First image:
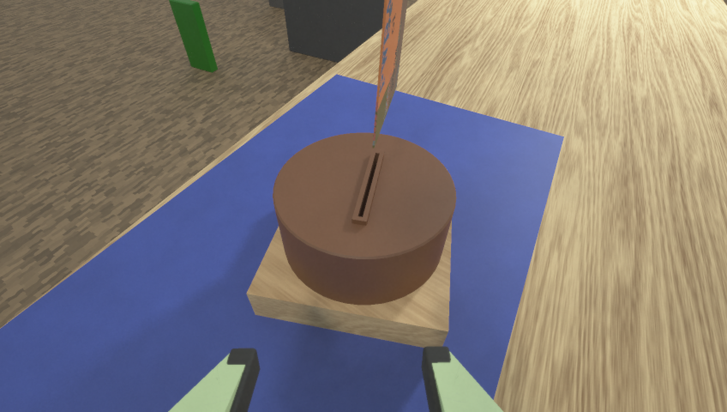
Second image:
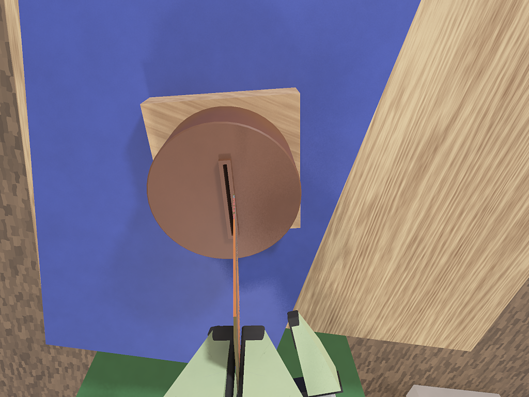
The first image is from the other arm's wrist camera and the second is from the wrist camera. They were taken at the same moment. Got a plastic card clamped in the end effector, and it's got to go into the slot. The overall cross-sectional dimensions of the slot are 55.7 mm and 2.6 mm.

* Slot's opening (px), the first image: (369, 182)
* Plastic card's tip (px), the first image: (385, 114)
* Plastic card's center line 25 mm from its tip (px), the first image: (390, 66)
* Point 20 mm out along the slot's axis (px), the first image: (370, 154)
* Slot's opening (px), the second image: (229, 202)
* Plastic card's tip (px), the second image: (236, 235)
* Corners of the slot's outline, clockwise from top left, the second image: (222, 164), (226, 164), (235, 235), (231, 235)
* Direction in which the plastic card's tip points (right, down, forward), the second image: [-0.07, -0.50, 0.86]
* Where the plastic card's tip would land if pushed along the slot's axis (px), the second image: (238, 198)
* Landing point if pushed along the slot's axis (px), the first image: (381, 181)
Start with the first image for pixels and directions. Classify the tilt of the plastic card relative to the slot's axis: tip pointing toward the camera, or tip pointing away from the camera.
Away
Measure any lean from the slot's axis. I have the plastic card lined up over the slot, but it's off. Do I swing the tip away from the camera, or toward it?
Toward the camera.
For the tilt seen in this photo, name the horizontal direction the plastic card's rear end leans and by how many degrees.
Right, 2°
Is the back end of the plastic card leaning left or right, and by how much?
Right, 2°
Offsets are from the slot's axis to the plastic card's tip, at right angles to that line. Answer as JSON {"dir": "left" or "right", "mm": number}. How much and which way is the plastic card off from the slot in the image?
{"dir": "right", "mm": 6.7}
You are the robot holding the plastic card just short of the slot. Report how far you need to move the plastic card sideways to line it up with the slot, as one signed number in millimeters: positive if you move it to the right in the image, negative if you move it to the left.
-6.7 mm
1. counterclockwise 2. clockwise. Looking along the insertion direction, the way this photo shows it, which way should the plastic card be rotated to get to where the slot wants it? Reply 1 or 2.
1
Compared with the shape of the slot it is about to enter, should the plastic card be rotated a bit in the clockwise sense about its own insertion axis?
No
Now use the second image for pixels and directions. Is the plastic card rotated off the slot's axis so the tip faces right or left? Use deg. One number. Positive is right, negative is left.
-3
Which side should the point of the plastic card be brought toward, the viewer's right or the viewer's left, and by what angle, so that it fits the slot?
The viewer's right, 3°
